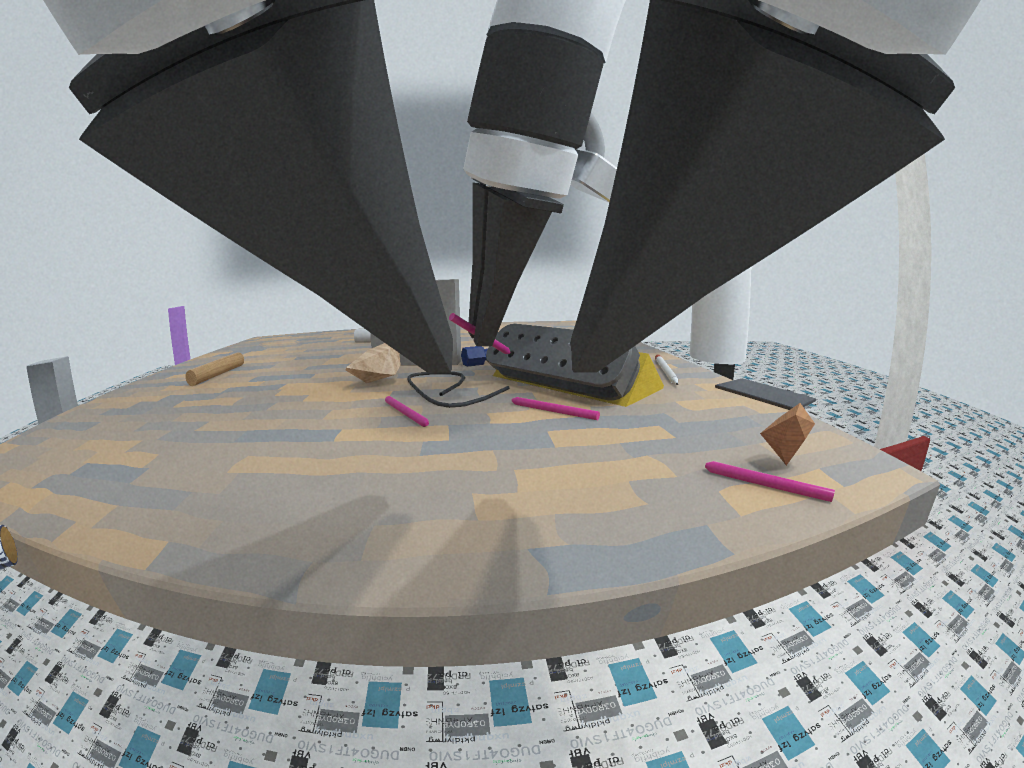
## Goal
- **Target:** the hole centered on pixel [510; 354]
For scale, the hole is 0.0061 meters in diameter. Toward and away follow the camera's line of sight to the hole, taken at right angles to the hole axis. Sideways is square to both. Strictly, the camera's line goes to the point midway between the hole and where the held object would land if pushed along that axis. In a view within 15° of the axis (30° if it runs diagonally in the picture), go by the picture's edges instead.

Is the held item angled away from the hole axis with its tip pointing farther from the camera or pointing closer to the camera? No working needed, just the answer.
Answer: Farther
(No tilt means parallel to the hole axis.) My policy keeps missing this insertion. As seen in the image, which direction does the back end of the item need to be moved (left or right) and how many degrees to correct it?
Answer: Right, 10.2 degrees
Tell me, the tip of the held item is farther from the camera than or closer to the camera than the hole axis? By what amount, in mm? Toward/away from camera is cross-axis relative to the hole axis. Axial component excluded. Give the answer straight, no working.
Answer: 9.0 mm closer
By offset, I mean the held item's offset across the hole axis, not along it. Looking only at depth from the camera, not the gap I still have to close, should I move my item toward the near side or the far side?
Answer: Toward the far side.
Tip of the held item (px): (509, 352)
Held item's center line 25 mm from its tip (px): (489, 340)
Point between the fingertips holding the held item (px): (479, 340)
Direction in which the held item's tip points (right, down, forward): [0.60, 0.33, 0.73]
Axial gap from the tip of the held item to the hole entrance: 9.6 mm
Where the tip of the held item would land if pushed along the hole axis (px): (515, 359)
